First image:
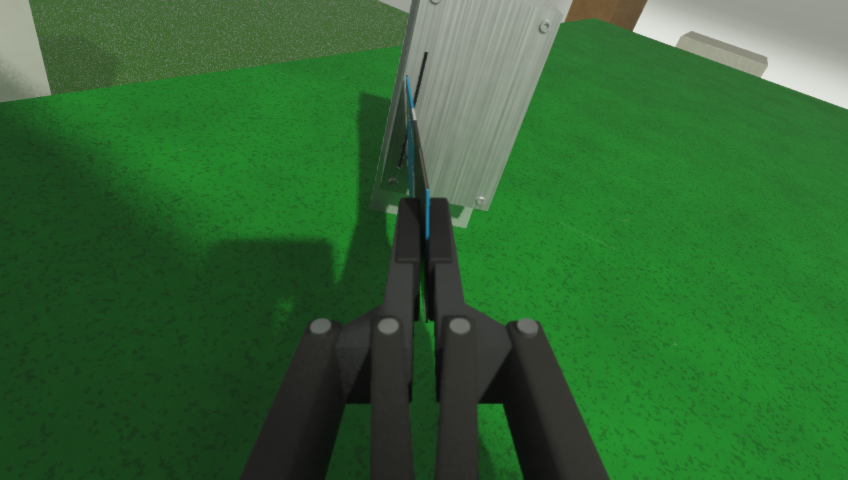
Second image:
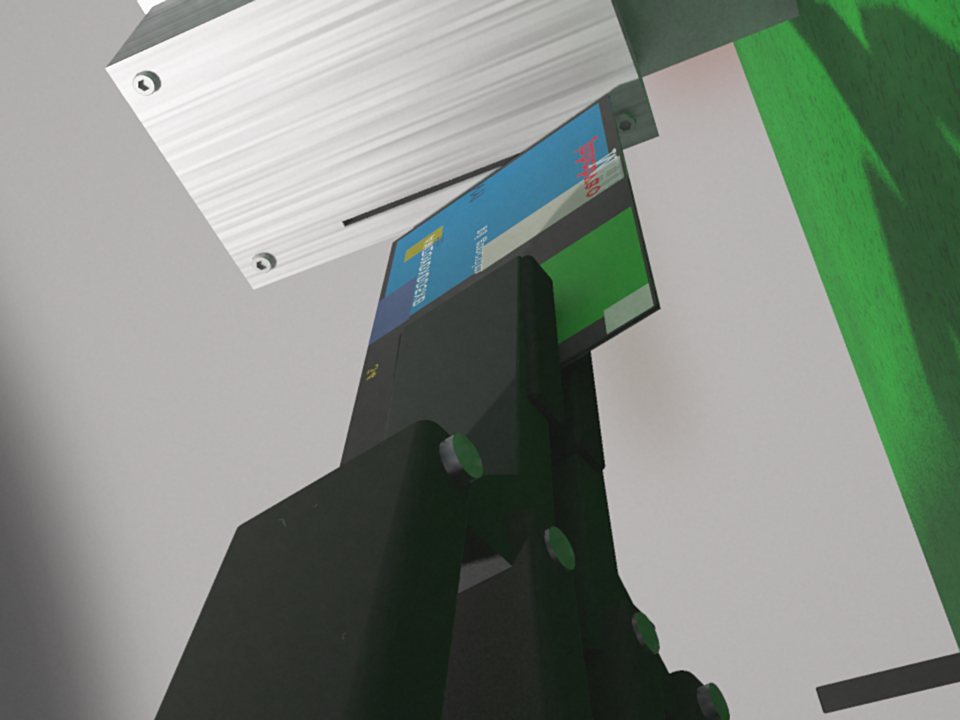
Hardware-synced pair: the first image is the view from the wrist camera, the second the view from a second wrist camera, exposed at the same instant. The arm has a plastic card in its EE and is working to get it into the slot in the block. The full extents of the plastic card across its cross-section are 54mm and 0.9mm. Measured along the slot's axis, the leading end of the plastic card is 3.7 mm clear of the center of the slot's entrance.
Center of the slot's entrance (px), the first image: (411, 114)
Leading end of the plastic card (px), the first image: (408, 135)
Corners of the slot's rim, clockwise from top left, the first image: (424, 54), (427, 55), (400, 166), (398, 165)
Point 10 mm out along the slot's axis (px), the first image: (411, 123)
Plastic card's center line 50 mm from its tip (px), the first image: (417, 198)
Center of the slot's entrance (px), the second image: (460, 179)
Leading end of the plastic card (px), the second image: (497, 172)
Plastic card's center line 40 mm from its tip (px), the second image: (493, 259)
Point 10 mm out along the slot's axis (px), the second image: (459, 202)
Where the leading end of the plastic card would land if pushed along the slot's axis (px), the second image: (496, 163)
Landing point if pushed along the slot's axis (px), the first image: (408, 131)

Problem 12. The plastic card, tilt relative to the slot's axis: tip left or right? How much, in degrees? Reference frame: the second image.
Right, 1.4 degrees

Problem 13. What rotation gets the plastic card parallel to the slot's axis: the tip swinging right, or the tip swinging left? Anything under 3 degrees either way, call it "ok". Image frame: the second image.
ok

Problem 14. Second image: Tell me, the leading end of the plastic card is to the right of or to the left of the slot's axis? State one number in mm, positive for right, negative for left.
+7.4

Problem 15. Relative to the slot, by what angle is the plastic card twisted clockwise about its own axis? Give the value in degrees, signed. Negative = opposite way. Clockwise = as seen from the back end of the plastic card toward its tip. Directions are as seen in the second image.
-13.6

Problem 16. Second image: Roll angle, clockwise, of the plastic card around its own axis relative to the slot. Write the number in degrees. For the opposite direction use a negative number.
-13.6

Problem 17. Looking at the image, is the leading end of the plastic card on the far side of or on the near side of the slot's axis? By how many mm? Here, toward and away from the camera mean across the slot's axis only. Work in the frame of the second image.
Near side, 3.7 mm

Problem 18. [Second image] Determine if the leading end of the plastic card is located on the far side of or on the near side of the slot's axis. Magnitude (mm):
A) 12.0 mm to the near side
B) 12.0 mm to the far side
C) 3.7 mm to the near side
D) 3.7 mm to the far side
C

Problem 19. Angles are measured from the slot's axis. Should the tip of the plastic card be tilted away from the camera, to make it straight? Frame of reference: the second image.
No

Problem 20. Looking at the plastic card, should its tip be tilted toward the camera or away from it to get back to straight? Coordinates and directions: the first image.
away

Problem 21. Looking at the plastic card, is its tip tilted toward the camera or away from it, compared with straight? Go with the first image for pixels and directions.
toward
